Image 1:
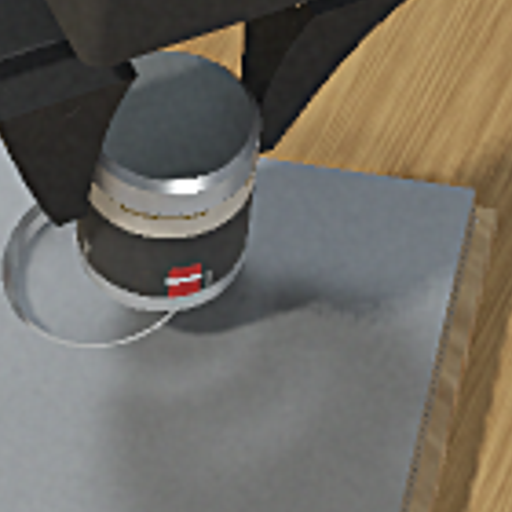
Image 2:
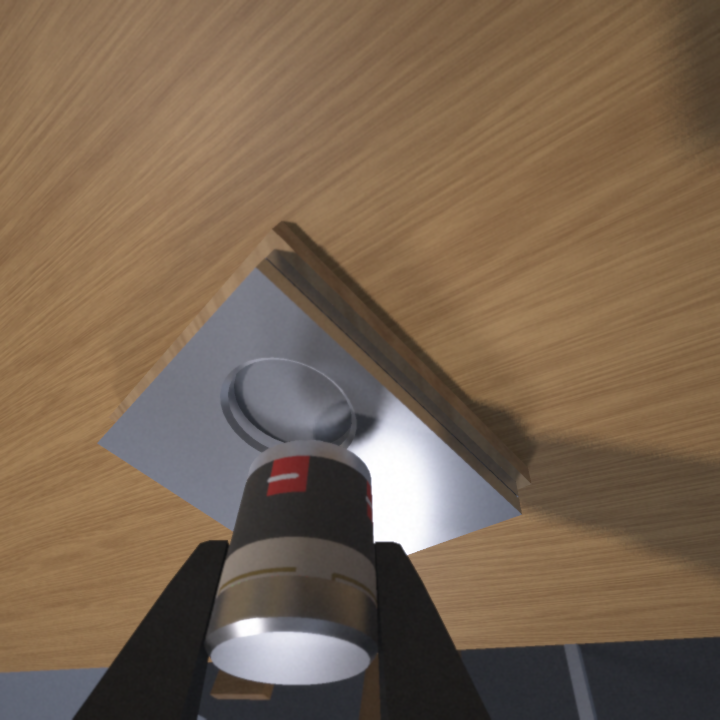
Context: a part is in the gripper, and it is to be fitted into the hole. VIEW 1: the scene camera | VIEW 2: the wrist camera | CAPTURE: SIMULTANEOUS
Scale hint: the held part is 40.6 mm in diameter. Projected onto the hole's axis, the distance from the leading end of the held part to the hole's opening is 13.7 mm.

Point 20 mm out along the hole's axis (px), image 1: (88, 216)
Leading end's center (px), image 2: (311, 476)
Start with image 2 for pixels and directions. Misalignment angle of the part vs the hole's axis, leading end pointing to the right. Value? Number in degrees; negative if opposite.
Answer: -10
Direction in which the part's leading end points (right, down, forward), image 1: [-0.14, 0.64, 0.75]
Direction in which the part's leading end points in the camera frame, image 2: [-0.01, -0.61, 0.79]
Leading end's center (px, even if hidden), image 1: (160, 244)
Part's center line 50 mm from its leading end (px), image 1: (171, 118)
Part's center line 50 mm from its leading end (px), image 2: (292, 655)
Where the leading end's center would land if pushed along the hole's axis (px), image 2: (321, 446)
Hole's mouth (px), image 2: (287, 415)
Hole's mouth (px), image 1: (101, 259)
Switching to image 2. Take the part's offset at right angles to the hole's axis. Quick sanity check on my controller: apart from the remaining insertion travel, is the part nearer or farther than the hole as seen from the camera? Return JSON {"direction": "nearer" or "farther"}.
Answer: {"direction": "farther"}
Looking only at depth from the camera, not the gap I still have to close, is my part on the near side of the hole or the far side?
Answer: It's on the far side.
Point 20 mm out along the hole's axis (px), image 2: (266, 460)
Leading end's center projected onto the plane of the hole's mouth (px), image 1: (168, 274)
